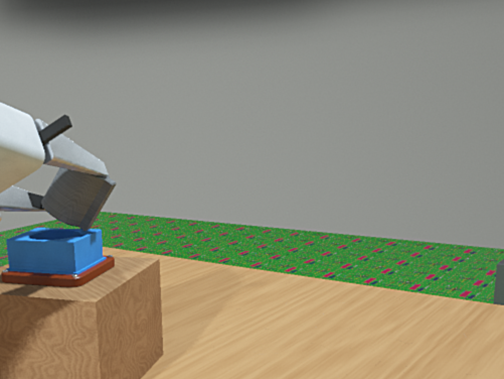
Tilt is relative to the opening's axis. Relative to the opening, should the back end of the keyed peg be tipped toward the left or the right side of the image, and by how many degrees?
Toward the left side, 32 degrees

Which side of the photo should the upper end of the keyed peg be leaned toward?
The left.

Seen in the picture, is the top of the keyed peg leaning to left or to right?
right

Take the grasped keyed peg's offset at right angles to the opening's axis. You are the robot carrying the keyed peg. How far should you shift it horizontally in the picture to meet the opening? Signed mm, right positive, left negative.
-7.8 mm

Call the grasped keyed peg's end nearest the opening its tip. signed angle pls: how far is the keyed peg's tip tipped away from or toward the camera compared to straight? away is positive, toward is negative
+14°

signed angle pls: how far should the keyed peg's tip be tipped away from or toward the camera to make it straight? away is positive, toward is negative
-14°

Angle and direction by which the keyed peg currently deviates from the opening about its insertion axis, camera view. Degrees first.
4° counterclockwise

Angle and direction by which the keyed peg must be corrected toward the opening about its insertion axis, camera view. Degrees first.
4° clockwise

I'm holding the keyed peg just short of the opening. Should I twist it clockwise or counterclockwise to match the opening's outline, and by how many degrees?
Clockwise, 4 degrees.
